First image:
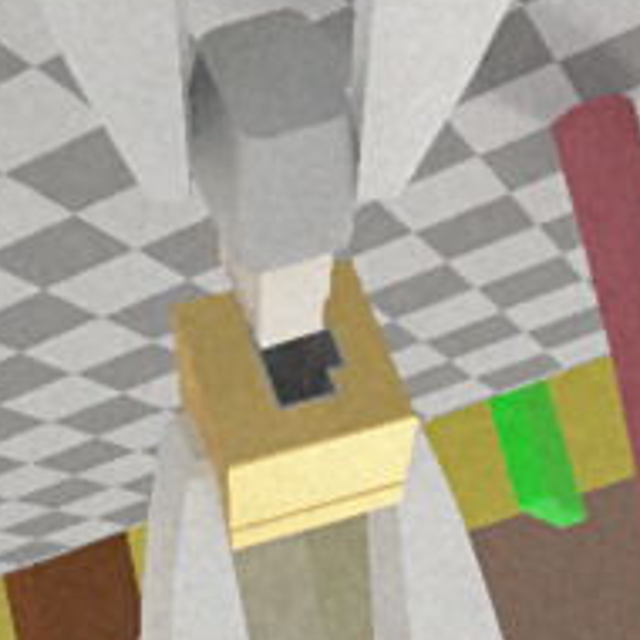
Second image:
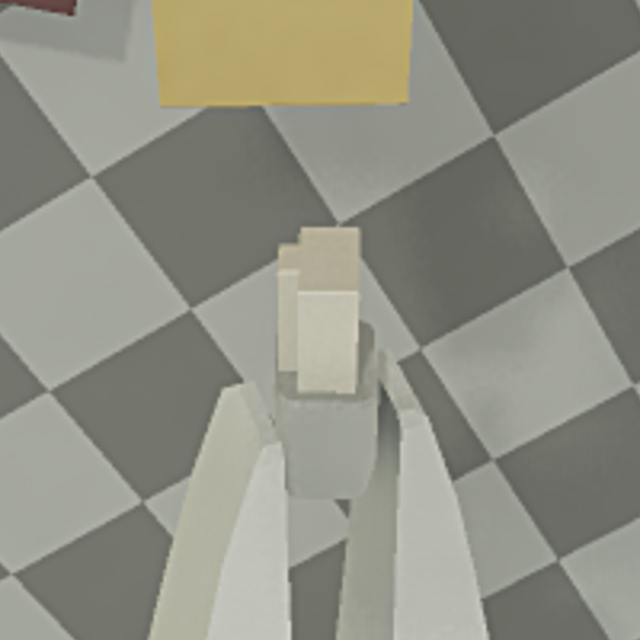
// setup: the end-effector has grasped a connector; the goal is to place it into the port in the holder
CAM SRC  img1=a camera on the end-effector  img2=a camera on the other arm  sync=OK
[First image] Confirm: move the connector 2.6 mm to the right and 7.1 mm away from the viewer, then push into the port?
Not yet. Turn the connector 3° clockwise, as seen from its back end. Then make that move, and slide it straight in.
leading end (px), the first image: x=270, y=295
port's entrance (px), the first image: x=292, y=358
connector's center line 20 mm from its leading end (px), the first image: x=272, y=168
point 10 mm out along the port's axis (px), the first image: x=294, y=311
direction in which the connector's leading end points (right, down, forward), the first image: [-0.03, 0.41, 0.91]
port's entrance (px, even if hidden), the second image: x=281, y=43
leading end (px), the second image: x=329, y=258
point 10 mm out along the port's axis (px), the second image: x=282, y=127
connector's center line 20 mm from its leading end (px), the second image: x=326, y=390
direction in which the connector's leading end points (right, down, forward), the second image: [0.01, -0.75, -0.66]
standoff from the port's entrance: 23.1 mm
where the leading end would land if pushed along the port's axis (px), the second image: x=332, y=73
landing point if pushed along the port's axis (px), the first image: x=268, y=409
